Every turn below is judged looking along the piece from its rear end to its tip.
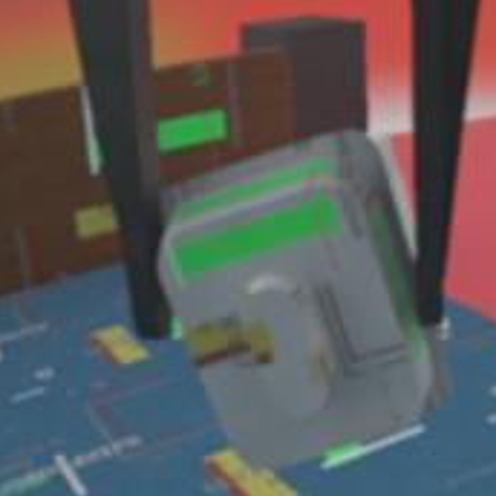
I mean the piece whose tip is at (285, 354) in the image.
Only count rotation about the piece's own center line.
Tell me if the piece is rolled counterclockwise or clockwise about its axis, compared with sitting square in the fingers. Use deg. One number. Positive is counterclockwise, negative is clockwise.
-15
